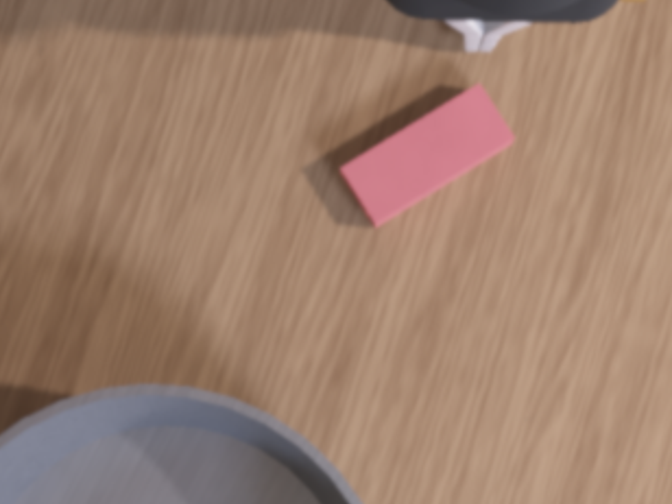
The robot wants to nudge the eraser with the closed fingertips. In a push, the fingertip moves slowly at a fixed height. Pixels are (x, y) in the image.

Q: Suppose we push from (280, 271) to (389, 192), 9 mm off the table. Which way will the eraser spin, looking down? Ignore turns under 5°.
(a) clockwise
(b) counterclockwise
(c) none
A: c
